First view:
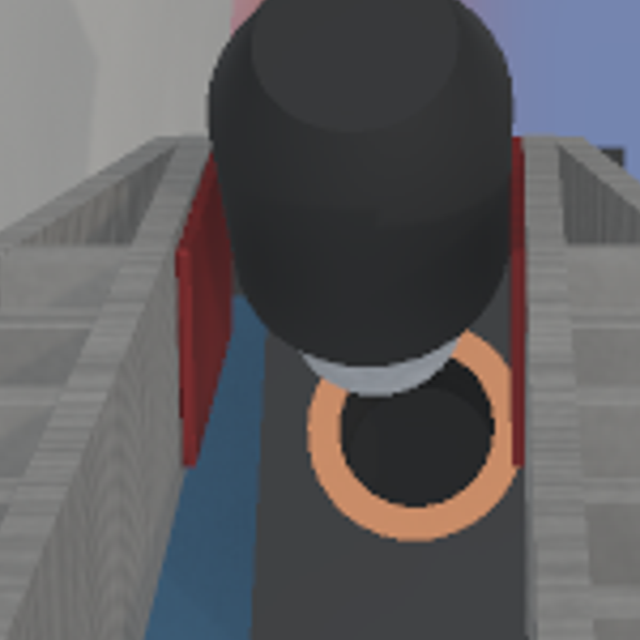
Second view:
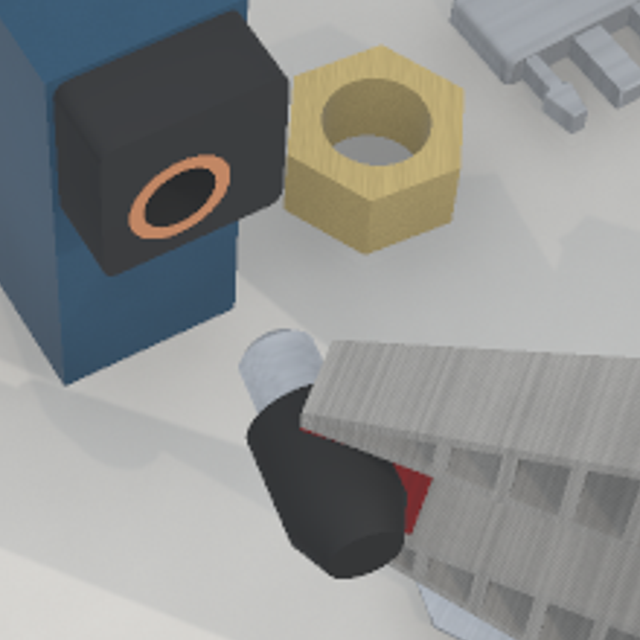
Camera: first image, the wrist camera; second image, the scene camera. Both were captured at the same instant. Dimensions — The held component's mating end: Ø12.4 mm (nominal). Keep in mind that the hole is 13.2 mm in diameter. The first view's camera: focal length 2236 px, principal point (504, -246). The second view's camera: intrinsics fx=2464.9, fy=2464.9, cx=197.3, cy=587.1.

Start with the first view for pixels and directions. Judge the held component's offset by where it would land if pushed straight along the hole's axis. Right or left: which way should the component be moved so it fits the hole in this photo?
right
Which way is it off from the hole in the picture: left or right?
Left
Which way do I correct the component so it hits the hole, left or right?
right
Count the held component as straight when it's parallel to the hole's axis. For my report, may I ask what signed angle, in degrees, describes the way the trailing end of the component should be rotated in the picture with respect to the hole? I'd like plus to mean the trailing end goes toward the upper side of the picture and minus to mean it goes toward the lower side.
-9.8°
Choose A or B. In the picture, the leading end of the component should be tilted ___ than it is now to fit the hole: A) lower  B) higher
B
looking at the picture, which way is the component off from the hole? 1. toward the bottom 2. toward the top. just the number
2
